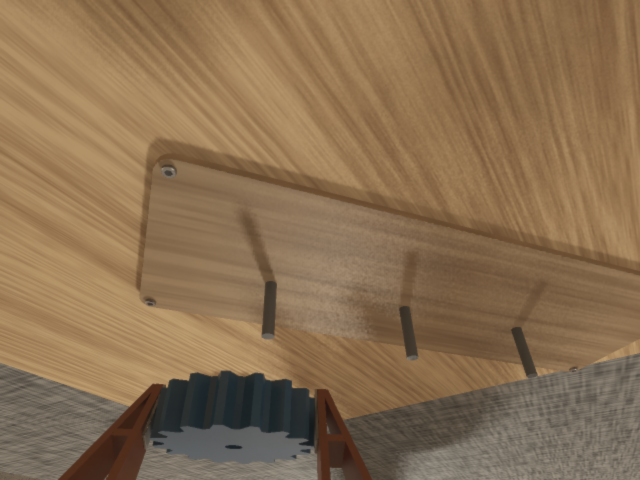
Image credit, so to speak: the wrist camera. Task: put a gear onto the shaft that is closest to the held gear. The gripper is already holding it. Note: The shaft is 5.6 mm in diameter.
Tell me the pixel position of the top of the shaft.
x=267, y=336

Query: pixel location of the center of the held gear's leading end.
x=239, y=398

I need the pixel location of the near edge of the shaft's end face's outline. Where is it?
x=268, y=333

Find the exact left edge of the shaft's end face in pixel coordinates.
x=261, y=336

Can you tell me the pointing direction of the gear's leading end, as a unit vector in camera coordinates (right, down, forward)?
[0.01, -0.79, 0.61]

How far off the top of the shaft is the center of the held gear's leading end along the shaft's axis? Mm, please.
33.2 mm

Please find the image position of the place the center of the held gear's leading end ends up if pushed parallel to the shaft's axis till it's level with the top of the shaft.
x=247, y=315

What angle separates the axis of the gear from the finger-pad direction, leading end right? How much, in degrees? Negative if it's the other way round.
0

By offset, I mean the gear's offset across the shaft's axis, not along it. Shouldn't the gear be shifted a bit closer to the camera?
No

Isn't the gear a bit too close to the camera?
Yes

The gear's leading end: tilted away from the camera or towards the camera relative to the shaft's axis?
towards
